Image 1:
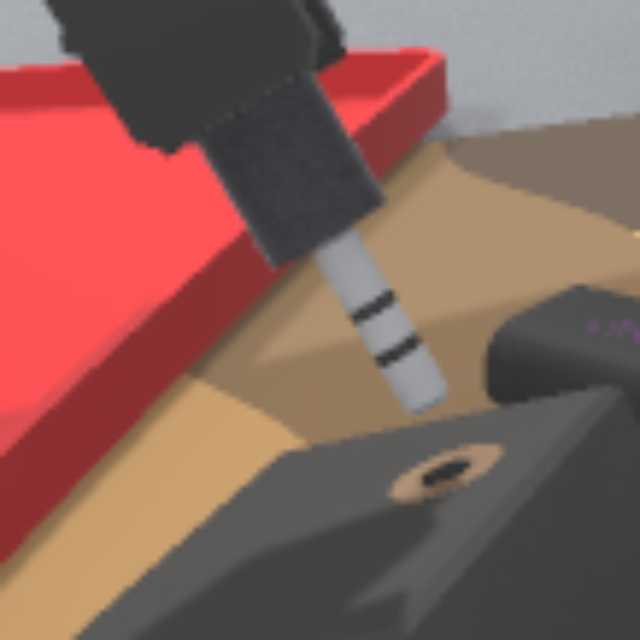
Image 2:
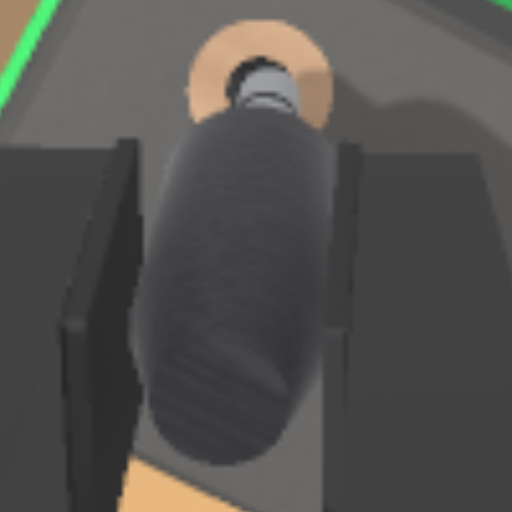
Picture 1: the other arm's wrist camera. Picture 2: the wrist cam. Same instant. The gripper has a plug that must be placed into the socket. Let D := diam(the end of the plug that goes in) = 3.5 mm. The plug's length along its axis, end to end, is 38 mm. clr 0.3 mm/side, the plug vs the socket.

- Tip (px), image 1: (431, 405)
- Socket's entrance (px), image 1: (446, 472)
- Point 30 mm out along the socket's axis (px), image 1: (287, 83)
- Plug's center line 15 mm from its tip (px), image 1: (323, 223)
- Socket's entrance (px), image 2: (260, 90)
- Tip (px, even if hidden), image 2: (270, 93)
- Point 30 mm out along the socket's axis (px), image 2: (272, 218)
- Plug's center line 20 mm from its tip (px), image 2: (246, 236)
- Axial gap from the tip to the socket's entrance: 0.52 cm
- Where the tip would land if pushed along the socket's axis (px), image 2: (268, 76)
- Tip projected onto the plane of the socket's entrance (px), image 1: (457, 470)
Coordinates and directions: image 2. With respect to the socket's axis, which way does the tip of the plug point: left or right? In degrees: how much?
5° right
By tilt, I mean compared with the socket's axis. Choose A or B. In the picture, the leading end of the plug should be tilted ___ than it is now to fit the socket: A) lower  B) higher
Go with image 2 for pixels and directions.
A
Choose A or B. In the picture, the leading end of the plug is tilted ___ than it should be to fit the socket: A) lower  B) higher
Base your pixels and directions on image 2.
B
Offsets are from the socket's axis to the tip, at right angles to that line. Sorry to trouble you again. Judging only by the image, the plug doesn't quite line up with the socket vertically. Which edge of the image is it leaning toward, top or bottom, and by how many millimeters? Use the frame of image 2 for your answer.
Top, 0.9 mm
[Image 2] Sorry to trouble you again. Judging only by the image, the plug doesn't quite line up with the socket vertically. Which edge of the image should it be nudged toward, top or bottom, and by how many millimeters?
Bottom, 0.9 mm
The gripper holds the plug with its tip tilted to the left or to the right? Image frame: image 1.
The tip is tilted to the right.
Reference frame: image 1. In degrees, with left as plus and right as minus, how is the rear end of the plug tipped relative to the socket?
+8°
